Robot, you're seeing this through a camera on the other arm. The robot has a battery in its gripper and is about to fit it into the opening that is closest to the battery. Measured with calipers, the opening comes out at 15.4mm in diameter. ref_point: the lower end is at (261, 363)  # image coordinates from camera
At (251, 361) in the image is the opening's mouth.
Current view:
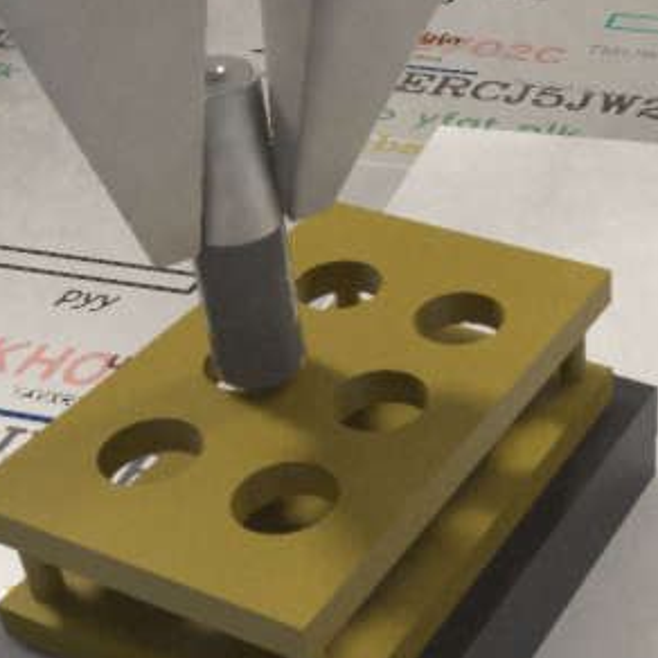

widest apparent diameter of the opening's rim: 98 px
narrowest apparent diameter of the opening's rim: 55 px
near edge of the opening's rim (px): (257, 388)
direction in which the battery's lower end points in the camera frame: [0.01, 0.83, 0.56]
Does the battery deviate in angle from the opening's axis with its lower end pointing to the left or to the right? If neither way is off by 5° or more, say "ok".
ok
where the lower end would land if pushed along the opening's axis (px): (263, 372)
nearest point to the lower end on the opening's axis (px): (250, 351)
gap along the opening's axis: 0.0018 m
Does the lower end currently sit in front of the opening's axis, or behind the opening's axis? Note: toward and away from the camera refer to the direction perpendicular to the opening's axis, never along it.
in front
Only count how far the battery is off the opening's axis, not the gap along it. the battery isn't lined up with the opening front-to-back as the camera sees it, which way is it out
forward, toward the camera
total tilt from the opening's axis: 0.0°
